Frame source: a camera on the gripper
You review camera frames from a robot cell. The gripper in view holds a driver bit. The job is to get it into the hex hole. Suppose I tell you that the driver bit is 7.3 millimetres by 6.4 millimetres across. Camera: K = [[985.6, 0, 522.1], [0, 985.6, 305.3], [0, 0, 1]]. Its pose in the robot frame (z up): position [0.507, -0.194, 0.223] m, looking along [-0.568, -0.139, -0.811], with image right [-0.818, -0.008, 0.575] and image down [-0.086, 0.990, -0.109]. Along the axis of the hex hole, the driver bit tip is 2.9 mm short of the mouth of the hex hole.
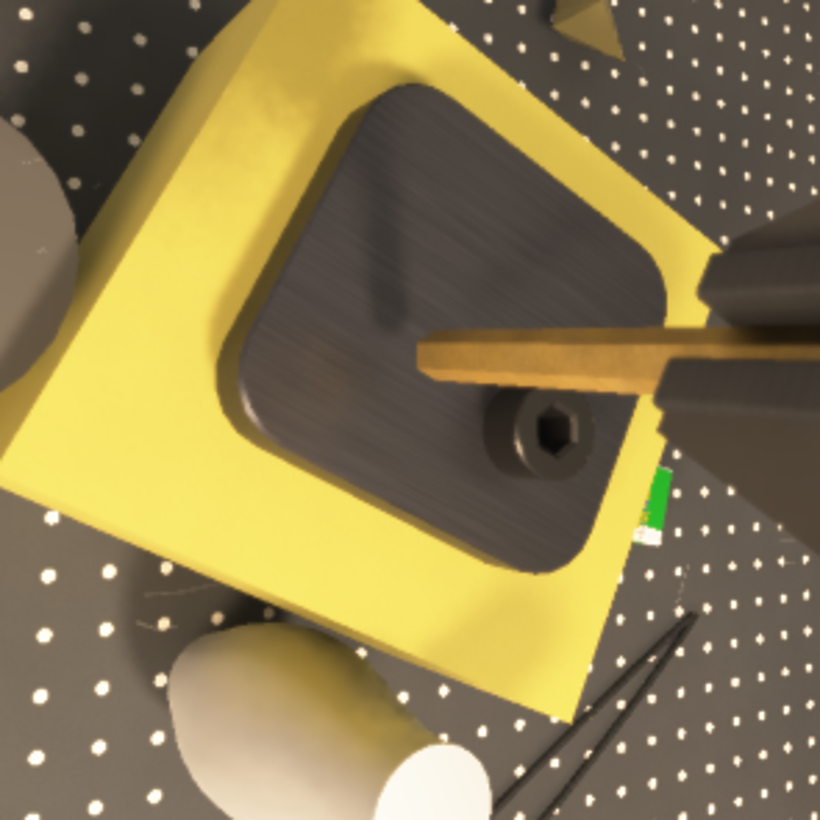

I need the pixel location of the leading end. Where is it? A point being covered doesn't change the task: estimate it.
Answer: (434, 355)
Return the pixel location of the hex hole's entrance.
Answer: (557, 430)
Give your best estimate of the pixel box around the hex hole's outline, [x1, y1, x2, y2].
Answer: [540, 407, 574, 453]
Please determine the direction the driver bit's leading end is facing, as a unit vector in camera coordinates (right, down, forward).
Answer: [-0.57, 0.03, 0.82]
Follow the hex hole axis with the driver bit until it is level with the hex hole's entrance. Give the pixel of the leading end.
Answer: (424, 356)
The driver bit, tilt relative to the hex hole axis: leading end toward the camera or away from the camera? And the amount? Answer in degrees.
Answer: 0 degrees
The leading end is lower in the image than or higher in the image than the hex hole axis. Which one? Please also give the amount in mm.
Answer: 12.8 mm higher
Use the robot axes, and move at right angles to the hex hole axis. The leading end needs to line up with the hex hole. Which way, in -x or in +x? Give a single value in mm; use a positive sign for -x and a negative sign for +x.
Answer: 25.1
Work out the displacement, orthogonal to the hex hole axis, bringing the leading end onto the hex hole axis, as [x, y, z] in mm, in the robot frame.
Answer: [-25.1, 10.6, 0.0]
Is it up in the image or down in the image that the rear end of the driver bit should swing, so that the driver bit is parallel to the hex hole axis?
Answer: Up
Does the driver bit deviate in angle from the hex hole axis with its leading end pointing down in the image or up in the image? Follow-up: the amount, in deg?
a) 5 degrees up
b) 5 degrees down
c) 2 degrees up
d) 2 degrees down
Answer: a
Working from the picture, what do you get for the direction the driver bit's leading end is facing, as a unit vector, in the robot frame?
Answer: [0.00, -0.08, -1.00]
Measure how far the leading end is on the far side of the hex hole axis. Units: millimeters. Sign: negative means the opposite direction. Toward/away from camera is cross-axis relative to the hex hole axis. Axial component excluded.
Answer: -24.1
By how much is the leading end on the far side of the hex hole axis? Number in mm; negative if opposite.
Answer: -24.1
